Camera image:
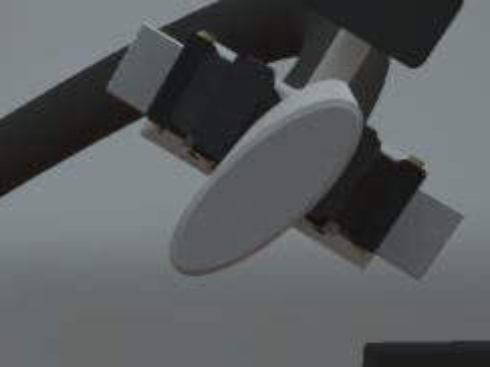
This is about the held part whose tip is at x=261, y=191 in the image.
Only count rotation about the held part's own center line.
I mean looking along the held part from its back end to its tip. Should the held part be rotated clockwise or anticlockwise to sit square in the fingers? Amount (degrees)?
18 degrees clockwise
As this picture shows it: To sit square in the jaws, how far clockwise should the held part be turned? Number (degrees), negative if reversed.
-18
